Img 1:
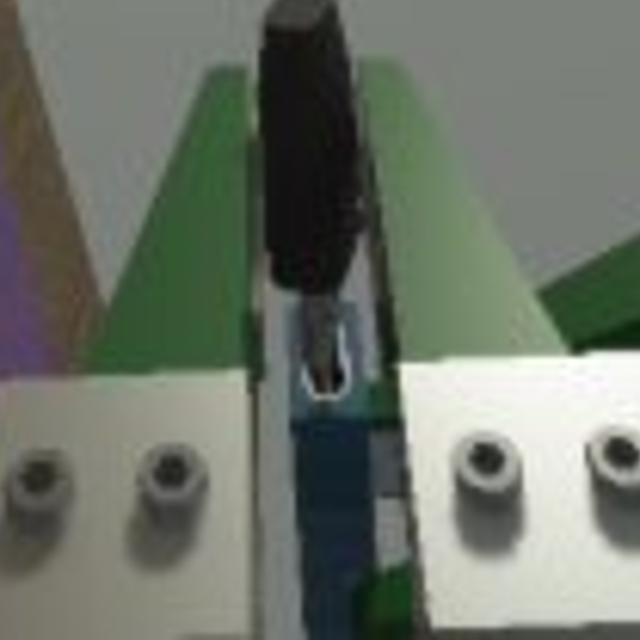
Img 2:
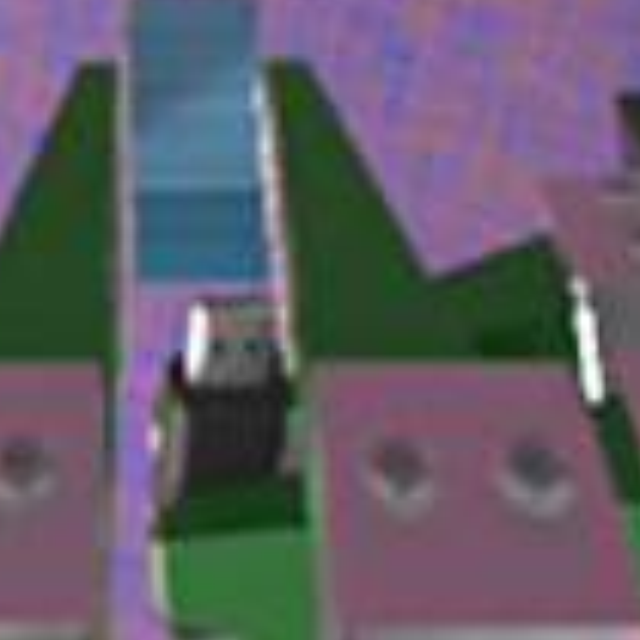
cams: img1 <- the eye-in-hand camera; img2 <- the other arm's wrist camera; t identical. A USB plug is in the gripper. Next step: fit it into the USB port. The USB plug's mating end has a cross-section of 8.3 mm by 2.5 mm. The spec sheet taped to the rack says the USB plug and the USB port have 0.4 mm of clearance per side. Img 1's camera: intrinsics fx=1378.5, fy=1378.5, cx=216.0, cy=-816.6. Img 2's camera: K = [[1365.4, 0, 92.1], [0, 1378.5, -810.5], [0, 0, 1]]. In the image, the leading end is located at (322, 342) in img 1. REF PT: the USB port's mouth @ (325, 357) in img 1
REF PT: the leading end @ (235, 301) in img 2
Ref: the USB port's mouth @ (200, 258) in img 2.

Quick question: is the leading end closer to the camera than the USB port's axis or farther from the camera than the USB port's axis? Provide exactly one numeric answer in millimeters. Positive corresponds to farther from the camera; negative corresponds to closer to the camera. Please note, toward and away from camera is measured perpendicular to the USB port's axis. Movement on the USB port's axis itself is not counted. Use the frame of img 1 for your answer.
-3.3

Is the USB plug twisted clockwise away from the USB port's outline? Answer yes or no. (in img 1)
Yes

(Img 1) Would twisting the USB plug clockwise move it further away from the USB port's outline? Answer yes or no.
Yes

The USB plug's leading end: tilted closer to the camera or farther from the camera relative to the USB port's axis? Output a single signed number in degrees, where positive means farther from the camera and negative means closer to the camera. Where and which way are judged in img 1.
-9

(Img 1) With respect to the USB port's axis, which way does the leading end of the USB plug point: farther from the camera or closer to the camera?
closer

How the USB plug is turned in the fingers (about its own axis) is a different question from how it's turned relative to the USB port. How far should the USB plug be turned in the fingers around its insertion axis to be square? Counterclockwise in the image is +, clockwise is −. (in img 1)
15°
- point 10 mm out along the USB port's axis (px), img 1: (318, 249)
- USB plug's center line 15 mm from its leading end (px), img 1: (310, 161)
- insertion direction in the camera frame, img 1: [0.06, 1.00, -0.02]
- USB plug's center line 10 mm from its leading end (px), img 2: (224, 409)
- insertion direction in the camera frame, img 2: [-0.04, -0.99, 0.10]
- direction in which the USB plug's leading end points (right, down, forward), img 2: [0.12, -0.99, 0.08]
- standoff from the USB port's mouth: 4.0 mm
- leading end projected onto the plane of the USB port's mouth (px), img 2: (233, 257)
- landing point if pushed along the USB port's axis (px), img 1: (325, 386)
